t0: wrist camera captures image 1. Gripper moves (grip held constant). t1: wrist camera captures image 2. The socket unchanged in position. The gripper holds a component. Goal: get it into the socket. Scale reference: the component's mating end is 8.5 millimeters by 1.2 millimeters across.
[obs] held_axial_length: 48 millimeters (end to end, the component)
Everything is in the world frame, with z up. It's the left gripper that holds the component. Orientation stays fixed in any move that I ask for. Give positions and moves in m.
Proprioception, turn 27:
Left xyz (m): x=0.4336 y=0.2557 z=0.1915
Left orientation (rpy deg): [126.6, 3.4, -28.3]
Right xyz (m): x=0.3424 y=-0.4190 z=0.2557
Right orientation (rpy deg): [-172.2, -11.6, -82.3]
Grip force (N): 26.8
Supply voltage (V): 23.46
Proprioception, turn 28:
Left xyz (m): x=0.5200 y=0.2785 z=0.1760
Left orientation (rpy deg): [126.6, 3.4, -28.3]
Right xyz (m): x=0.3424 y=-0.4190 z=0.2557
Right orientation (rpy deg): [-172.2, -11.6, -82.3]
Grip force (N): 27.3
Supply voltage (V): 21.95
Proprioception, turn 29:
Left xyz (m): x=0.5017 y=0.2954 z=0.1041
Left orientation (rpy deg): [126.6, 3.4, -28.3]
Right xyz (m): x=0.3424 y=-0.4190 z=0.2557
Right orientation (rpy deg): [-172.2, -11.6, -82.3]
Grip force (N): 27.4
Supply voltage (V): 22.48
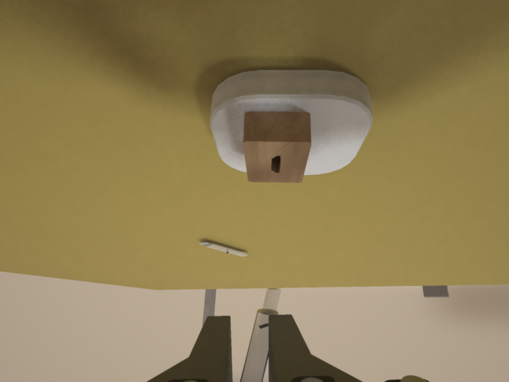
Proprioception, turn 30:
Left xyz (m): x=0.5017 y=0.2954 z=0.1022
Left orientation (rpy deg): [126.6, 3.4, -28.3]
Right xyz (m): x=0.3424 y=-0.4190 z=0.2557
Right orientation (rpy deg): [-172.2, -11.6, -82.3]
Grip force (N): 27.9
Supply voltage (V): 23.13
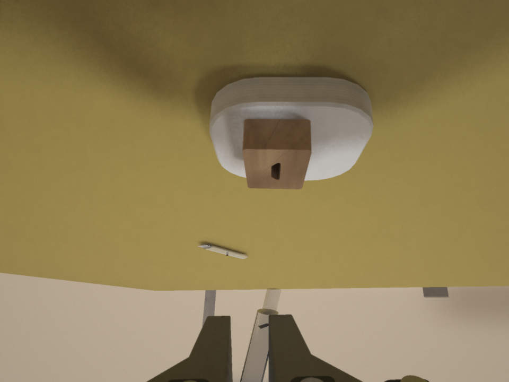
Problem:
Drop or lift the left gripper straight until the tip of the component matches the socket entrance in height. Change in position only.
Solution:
x=0.0000 y=0.0000 z=-0.0269

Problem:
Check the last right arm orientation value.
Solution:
[-172.2, -11.6, -82.3]

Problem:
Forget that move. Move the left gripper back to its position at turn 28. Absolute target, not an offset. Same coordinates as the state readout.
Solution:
x=0.5200 y=0.2785 z=0.1760
